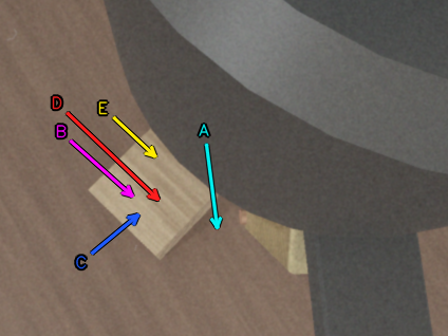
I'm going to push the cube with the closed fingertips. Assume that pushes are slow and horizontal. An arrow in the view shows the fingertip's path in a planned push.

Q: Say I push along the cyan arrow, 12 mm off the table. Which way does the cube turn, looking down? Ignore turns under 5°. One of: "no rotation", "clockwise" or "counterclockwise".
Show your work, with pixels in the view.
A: The push goes from [206, 144] to [217, 227].
In the view, it goes mostly down.
The center of mass is at [157, 197].
The push's line passes right of the center of mass.
Pushing down, right of the center of mass, turns it clockwise.
Answer: clockwise
